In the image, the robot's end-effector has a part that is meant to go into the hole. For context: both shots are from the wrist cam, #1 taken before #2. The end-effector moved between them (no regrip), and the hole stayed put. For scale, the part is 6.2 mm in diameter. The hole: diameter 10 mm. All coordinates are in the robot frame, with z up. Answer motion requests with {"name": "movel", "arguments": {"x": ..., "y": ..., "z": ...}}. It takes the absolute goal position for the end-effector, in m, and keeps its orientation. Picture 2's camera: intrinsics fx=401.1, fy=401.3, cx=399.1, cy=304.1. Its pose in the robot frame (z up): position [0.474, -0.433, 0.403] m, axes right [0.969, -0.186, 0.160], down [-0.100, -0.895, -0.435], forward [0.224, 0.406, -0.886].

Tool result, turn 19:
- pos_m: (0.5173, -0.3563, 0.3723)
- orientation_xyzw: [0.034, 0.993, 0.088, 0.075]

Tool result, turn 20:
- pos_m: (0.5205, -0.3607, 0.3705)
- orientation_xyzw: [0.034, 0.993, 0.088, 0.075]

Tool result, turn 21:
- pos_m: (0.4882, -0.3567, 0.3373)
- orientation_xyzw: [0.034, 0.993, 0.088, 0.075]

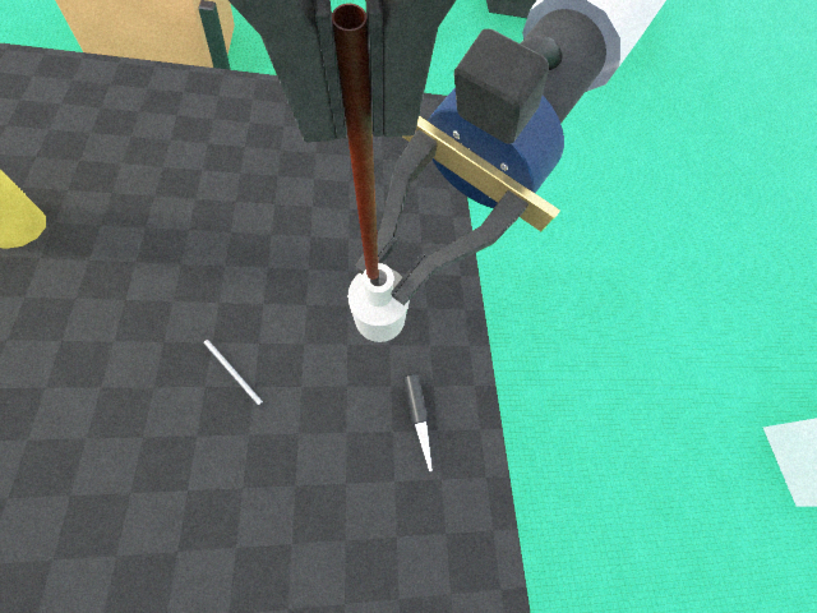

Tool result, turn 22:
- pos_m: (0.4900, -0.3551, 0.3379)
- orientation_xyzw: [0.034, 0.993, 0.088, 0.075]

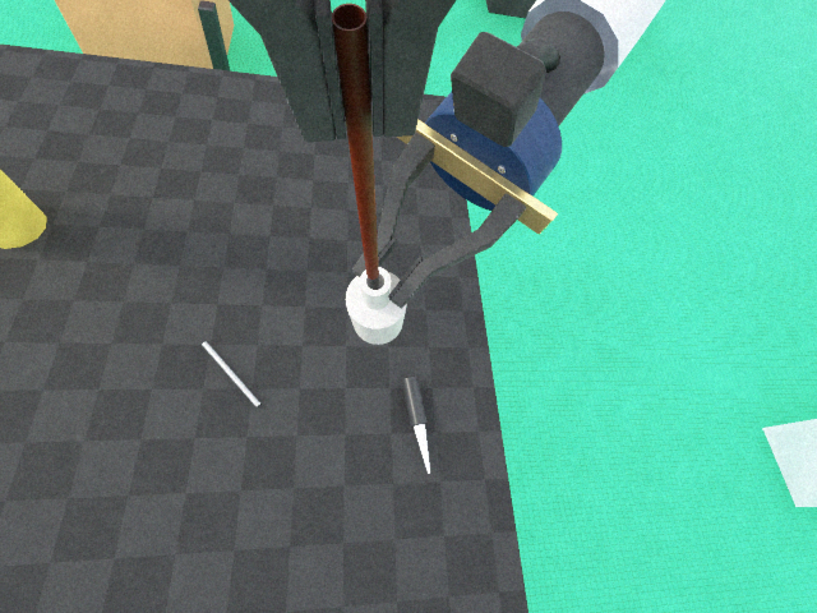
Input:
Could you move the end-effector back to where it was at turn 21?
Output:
{"name": "movel", "arguments": {"x": 0.4882, "y": -0.3567, "z": 0.3373}}
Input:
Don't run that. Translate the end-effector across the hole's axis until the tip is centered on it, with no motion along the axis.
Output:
{"name": "movel", "arguments": {"x": 0.4911, "y": -0.3540, "z": 0.3383}}
